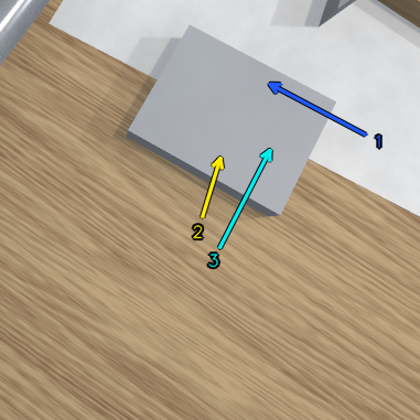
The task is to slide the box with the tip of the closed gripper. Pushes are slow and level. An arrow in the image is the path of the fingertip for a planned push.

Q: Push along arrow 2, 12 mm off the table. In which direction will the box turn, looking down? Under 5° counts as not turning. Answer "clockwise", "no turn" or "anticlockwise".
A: no turn
